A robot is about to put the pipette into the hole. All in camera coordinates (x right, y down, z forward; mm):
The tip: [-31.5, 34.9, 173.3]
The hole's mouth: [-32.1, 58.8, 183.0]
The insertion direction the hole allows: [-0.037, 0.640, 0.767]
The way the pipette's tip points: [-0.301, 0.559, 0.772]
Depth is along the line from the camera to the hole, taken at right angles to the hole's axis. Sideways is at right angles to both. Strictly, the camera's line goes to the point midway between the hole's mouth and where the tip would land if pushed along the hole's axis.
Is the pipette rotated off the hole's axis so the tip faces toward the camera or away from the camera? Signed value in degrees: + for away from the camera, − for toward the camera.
9
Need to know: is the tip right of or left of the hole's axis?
right
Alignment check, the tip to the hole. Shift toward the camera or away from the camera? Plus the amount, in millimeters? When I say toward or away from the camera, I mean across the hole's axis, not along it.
toward, 11.6 mm
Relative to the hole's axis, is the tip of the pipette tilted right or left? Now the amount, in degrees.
left, 13 degrees
